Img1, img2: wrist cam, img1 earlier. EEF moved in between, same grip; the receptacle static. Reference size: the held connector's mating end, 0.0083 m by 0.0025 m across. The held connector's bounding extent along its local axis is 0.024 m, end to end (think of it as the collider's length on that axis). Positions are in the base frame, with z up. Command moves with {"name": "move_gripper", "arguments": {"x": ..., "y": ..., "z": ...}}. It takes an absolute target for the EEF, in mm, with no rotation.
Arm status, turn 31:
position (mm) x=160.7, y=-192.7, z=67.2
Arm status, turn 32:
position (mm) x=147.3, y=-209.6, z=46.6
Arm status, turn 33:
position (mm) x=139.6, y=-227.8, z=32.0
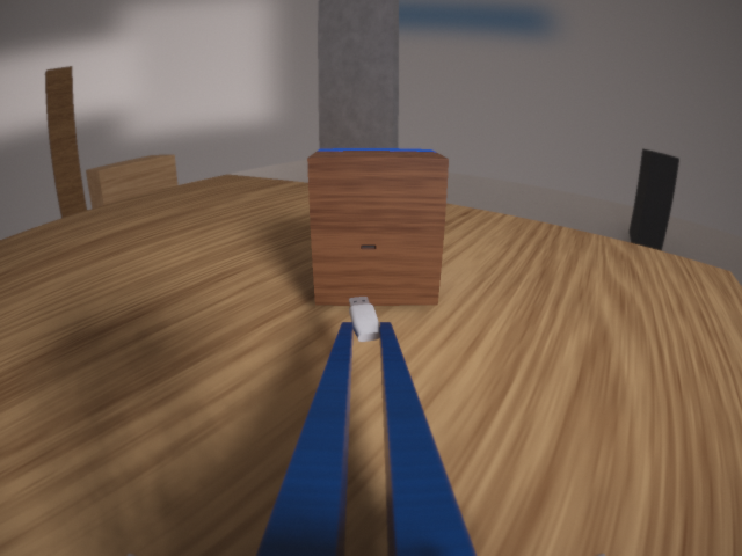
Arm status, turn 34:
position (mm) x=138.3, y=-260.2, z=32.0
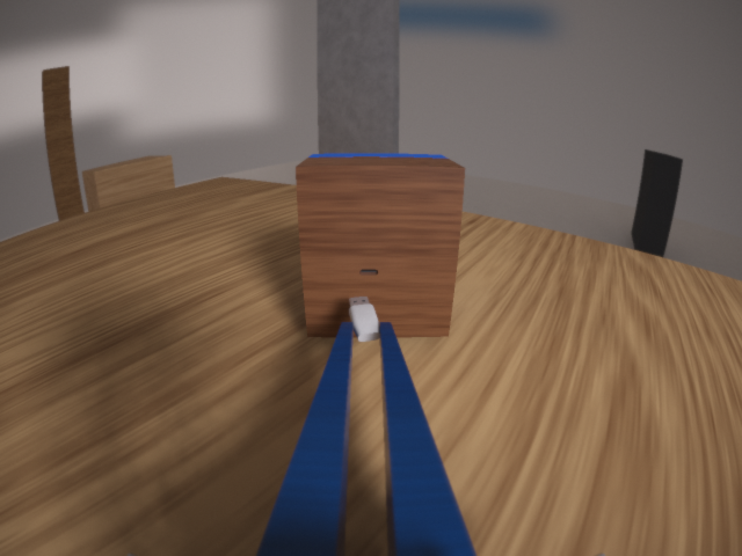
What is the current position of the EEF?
x=138.3, y=-260.2, z=32.0
